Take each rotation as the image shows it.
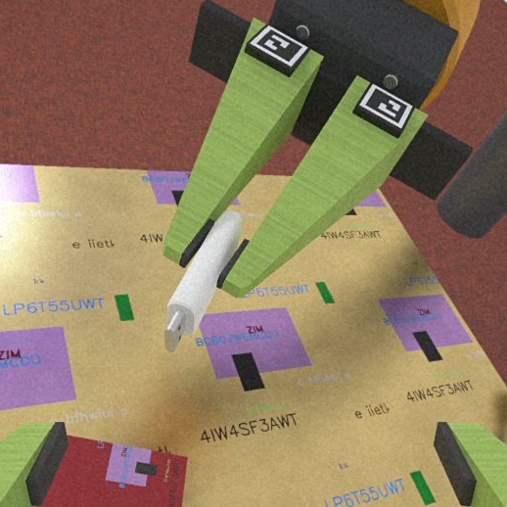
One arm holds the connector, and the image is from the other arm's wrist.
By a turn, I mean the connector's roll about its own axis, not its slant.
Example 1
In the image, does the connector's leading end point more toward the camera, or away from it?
toward
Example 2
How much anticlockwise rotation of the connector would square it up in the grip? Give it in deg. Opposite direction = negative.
-14
